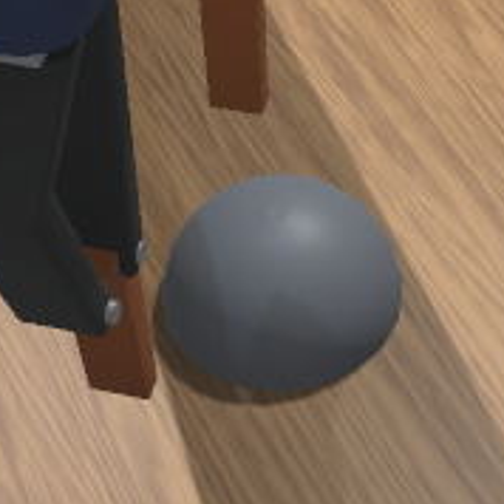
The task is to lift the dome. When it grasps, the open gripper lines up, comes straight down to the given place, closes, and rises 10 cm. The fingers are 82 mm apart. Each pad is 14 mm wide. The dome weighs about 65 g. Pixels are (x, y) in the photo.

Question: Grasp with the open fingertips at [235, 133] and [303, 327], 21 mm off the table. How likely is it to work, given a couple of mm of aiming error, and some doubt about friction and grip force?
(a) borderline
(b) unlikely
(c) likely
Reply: a
